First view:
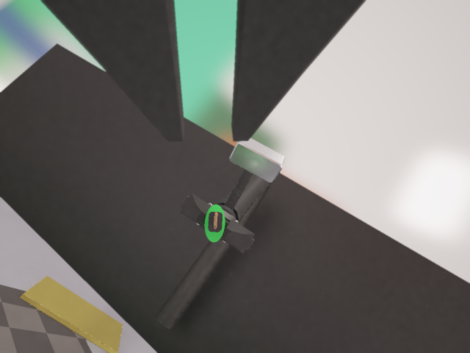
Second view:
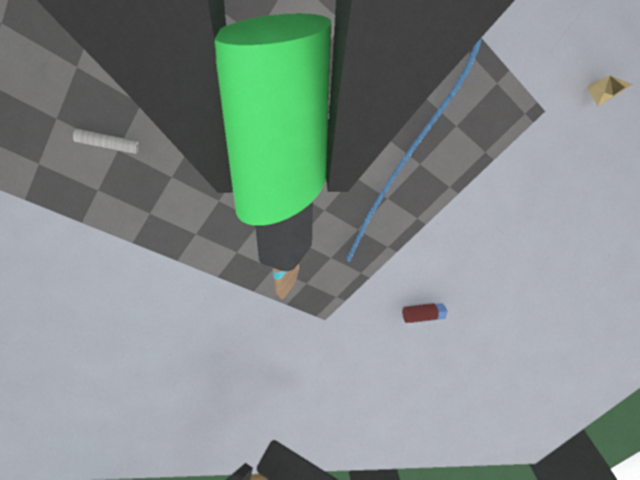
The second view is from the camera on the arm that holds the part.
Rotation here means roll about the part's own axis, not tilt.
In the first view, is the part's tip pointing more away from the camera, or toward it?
Toward

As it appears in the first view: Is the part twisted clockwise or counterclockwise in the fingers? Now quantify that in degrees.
Counterclockwise, 29°
